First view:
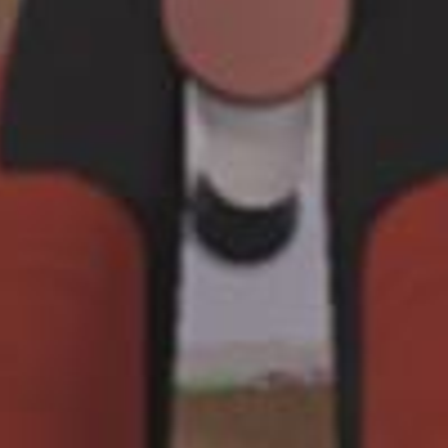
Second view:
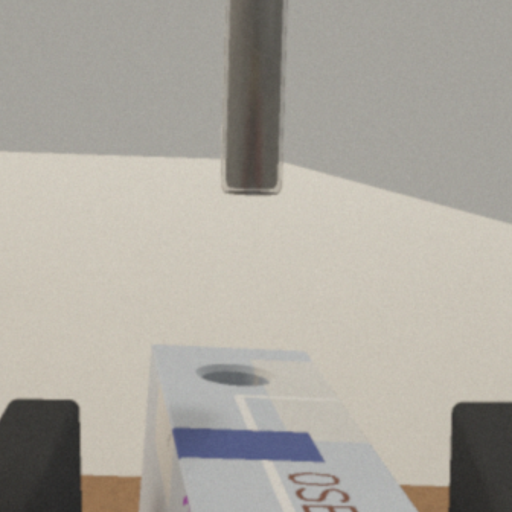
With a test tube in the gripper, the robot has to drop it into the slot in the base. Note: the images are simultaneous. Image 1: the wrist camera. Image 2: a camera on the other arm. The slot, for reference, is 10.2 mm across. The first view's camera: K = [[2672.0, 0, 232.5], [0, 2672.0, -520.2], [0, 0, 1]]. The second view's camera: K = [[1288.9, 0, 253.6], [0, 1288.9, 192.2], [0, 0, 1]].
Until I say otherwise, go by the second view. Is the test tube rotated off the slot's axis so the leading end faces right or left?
right
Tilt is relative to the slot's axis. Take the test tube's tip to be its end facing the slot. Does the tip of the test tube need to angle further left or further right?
Further left
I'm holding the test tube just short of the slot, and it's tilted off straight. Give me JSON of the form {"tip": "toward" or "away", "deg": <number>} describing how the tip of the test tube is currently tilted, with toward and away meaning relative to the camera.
{"tip": "toward", "deg": 2}
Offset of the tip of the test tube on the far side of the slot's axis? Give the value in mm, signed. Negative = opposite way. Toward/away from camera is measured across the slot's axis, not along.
0
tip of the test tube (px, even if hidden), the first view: (255, 151)
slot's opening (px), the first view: (245, 207)
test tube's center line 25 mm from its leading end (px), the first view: (255, 106)
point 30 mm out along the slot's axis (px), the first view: (256, 145)
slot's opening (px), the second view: (236, 374)
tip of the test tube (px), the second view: (251, 193)
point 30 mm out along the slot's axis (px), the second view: (252, 172)
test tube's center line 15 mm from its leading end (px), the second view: (254, 88)
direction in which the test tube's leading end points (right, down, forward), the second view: [-0.03, 1.00, 0.09]
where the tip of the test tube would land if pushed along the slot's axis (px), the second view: (236, 374)
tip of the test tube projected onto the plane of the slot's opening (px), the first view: (245, 206)
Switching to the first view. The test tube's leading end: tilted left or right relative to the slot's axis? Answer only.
right
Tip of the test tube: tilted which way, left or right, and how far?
2° to the right
